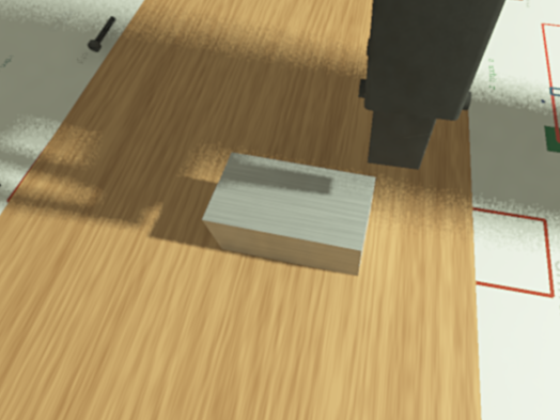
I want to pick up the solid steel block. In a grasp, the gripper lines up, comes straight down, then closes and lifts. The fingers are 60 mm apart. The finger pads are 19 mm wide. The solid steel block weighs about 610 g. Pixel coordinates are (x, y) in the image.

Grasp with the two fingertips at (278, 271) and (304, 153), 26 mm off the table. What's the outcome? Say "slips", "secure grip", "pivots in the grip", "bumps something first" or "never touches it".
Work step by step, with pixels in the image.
Way in: clear.
The fingers overlap it by 7 mm from their tips.
Width at the pads: 36 mm
Once gripped, the pads press on it head-on.
Weight: about 610 g
Center of mass: (295, 214), 0 mm horizontally from the middle of where it's gripped
The pads can hold that.
Answer: secure grip
